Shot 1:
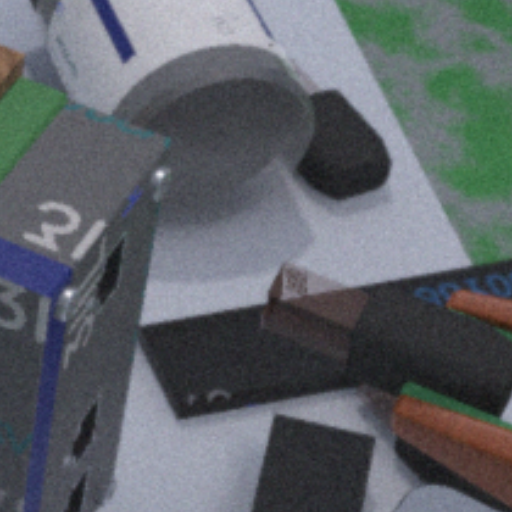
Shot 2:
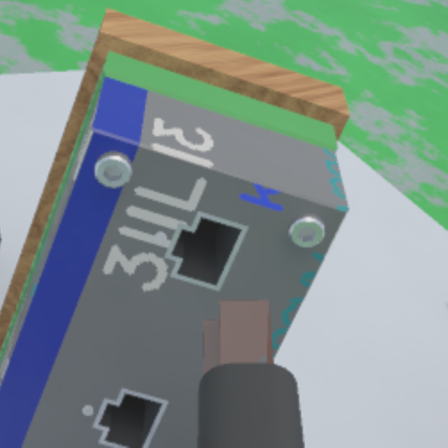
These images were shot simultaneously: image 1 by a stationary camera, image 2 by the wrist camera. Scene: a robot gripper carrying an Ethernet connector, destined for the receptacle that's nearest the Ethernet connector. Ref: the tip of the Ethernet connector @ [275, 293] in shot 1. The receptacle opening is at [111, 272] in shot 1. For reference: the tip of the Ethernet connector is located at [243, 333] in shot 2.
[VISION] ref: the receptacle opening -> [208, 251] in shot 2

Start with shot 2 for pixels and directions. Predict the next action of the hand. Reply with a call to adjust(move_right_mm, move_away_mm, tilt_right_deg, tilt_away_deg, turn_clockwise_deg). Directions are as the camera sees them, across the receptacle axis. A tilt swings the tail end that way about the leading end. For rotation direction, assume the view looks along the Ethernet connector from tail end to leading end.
adjust(-5.0, 6.3, 0, 0, 20)

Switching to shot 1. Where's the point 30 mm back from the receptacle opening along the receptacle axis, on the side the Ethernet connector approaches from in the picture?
[278, 342]

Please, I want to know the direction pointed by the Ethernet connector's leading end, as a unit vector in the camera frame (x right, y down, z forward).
[-0.83, -0.38, 0.40]

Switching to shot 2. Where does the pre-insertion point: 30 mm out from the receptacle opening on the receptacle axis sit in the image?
[208, 385]

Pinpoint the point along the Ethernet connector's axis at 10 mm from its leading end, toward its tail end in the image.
[246, 387]

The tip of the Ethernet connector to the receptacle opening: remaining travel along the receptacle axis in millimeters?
27 mm

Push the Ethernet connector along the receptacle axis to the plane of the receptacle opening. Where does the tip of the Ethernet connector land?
[238, 219]

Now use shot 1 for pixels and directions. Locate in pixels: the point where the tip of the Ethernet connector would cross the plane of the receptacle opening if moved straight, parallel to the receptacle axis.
[123, 231]

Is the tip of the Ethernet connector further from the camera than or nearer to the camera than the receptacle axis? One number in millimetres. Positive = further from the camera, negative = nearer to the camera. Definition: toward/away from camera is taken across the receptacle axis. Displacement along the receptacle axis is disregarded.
-4

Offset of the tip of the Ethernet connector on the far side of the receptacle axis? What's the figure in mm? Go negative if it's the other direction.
-4
